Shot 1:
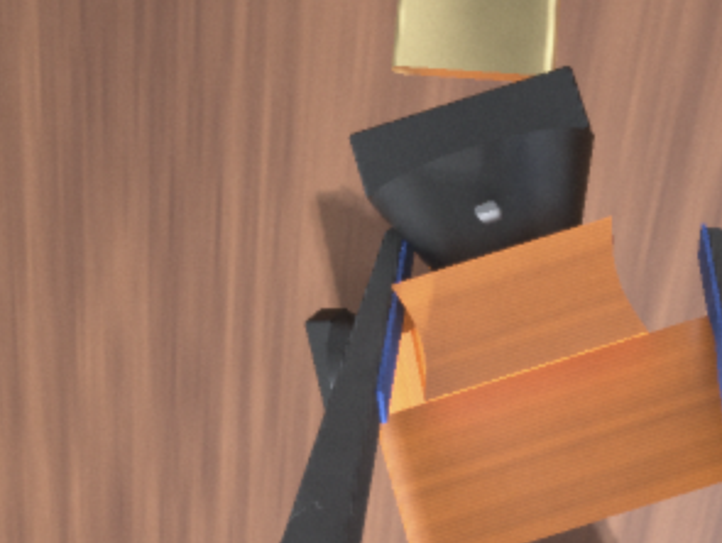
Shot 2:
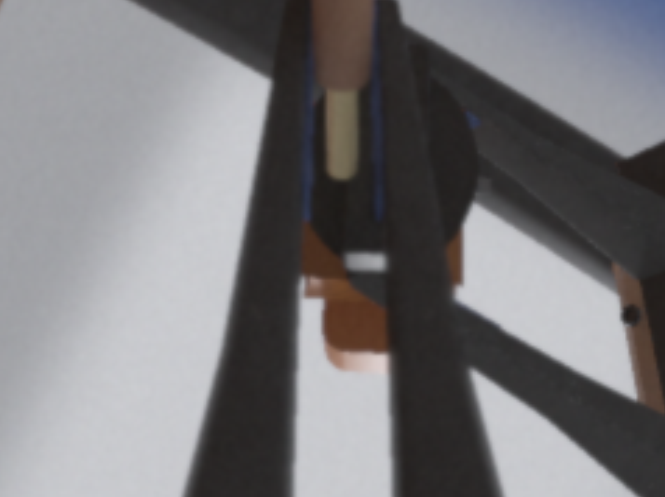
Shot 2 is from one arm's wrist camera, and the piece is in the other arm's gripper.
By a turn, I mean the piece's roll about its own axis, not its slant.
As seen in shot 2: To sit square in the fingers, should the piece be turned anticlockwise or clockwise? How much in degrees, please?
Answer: Anticlockwise, 3.7 deg

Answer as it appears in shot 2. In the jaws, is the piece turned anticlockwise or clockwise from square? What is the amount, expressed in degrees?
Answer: Clockwise, 3.7 deg
